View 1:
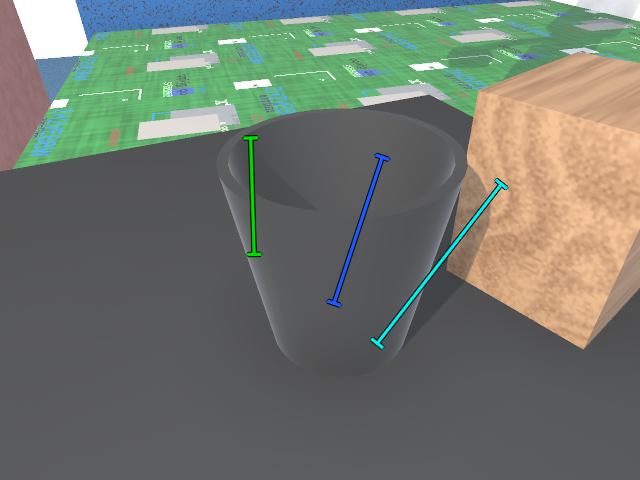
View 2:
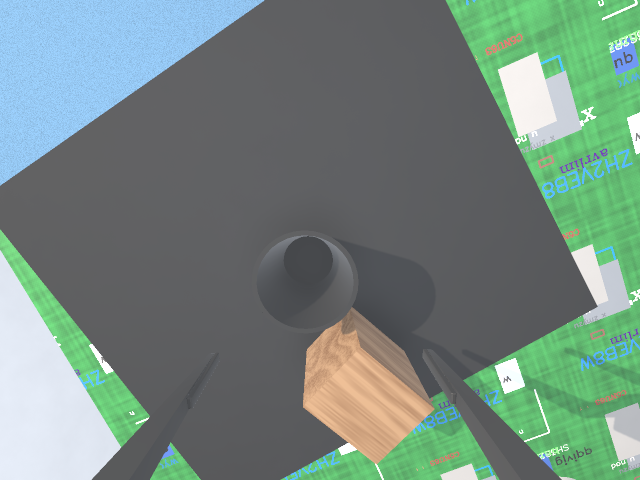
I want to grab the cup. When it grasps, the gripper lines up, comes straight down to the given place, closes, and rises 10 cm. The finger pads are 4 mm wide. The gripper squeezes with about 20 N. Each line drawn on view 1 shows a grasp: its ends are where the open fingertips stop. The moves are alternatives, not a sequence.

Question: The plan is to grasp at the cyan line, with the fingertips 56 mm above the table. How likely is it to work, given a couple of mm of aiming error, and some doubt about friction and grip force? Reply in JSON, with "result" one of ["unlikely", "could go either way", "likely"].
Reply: {"result": "unlikely"}

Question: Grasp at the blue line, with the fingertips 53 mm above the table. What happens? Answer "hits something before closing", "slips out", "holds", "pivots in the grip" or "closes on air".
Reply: holds
